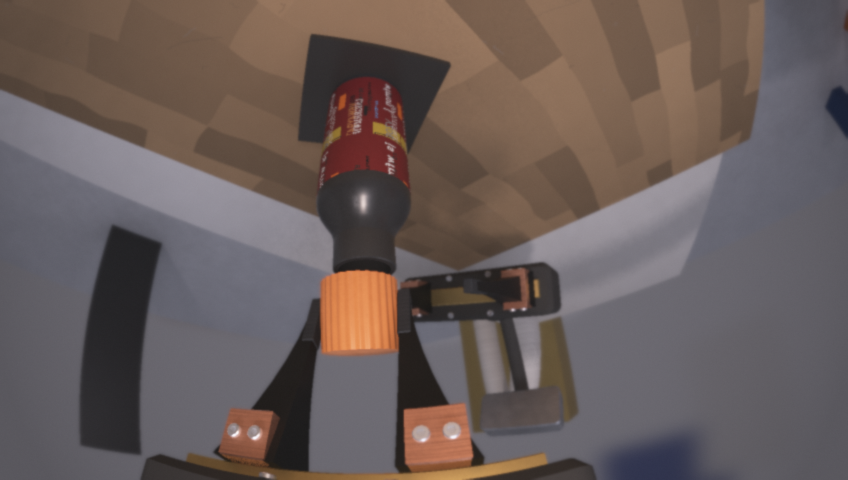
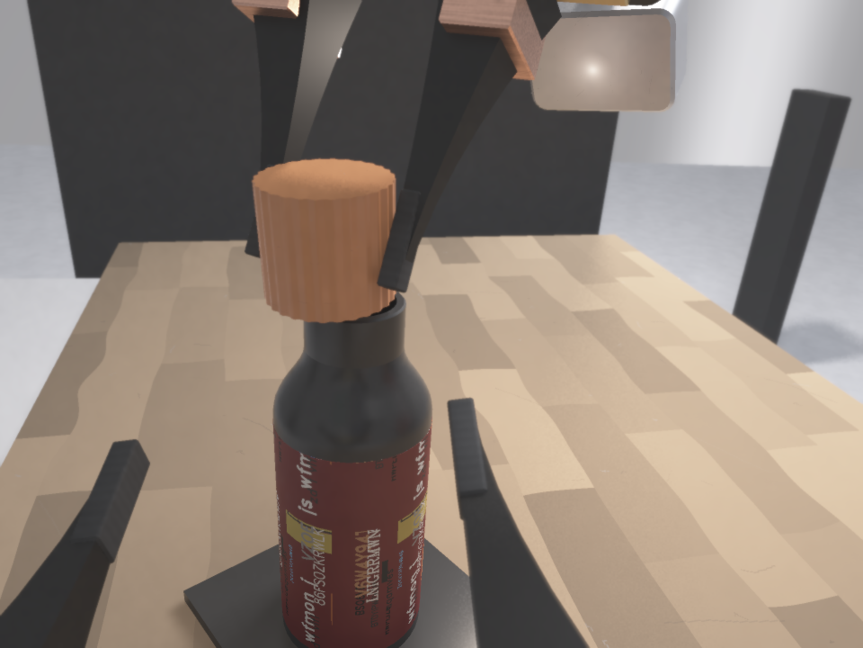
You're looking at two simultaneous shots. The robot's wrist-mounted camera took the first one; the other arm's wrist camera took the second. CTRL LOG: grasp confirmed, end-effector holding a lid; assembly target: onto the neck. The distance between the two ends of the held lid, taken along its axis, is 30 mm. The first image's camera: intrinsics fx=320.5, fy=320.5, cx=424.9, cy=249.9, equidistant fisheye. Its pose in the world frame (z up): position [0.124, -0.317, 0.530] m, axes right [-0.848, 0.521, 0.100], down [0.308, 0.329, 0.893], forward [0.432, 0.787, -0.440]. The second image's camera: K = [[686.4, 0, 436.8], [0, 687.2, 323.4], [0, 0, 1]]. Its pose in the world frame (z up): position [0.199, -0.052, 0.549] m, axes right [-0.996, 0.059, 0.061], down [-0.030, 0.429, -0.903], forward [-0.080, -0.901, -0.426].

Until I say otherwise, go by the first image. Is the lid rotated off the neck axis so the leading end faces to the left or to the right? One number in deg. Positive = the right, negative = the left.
-0.3
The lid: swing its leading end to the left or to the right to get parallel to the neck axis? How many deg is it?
Right, 0.3°
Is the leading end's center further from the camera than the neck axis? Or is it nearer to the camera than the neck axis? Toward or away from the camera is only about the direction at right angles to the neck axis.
Further
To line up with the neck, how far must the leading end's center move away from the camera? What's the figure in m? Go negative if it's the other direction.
-0.0063
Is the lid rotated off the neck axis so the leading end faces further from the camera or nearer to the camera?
Nearer
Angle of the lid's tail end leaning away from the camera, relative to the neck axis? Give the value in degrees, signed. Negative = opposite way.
3.8
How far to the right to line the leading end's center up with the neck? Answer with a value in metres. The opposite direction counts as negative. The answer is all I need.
0.0026
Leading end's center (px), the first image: (358, 283)
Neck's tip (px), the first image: (364, 270)
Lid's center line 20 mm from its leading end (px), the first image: (360, 328)
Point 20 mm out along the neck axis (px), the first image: (366, 316)
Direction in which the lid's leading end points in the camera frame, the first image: [-0.09, -0.92, 0.38]
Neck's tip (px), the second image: (355, 299)
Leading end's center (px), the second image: (331, 292)
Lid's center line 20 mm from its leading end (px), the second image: (327, 219)
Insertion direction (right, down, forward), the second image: [-0.06, 0.90, 0.43]
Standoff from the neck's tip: 0.0032 m
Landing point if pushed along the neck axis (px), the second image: (331, 303)
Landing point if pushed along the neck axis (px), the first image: (358, 276)
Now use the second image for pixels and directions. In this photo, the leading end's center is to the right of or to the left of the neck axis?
Left
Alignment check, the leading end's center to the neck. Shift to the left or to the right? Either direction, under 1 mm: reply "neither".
Right
